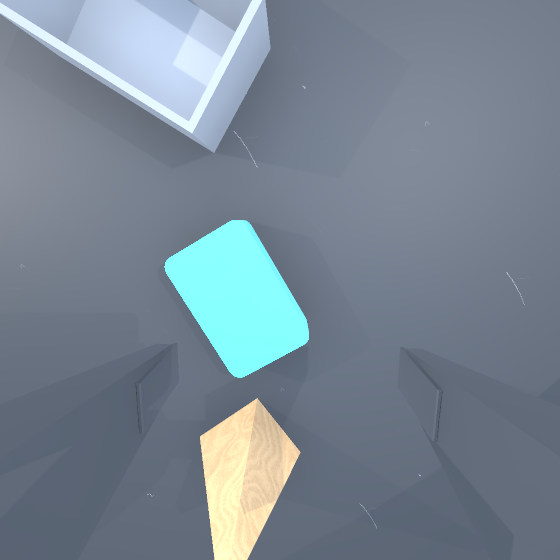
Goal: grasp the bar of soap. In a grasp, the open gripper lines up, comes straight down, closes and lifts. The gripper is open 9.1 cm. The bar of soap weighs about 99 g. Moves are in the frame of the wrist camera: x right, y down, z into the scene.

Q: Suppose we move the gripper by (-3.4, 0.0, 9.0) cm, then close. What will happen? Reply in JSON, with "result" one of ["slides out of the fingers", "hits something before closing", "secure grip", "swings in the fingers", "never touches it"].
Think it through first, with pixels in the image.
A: Open fingertips: (169, 329) and (301, 331)
Their height above the table: 0.5 cm
Way in: a finger hits the bar of soap at (305, 330).
Answer: {"result": "hits something before closing"}

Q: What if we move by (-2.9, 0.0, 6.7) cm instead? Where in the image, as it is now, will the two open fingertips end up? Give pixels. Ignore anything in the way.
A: (165, 335) and (312, 338)

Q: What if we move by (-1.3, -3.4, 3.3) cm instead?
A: (173, 280) and (350, 282)

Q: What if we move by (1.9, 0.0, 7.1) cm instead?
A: (242, 334) and (388, 337)

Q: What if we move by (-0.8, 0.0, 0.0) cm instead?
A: (158, 362) and (378, 367)
